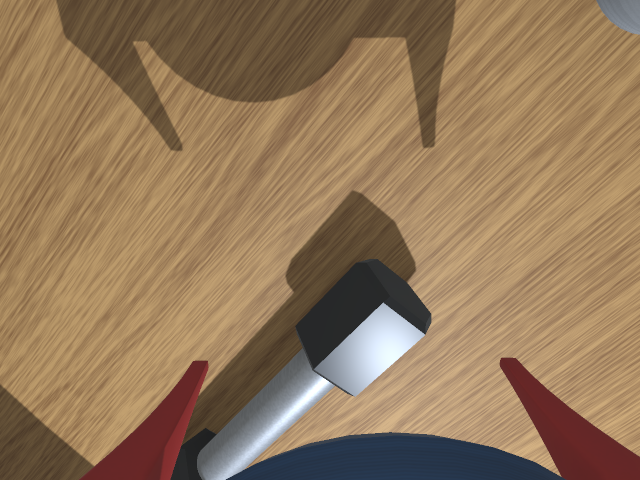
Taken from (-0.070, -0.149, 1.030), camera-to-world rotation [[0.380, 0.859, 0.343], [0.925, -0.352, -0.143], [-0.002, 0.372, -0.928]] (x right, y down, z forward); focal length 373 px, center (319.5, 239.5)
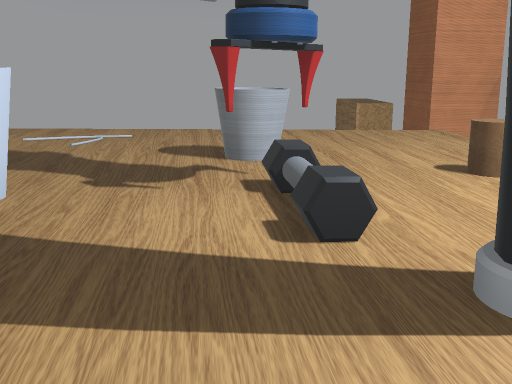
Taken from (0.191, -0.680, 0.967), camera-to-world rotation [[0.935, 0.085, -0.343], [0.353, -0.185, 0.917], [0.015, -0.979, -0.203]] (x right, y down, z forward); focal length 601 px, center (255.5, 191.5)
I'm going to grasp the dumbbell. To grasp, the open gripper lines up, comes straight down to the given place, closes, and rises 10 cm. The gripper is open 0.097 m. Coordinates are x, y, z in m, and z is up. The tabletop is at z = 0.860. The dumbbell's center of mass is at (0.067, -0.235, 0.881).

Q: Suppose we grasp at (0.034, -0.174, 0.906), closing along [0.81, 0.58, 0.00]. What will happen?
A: The fingers miss it, and close on air.
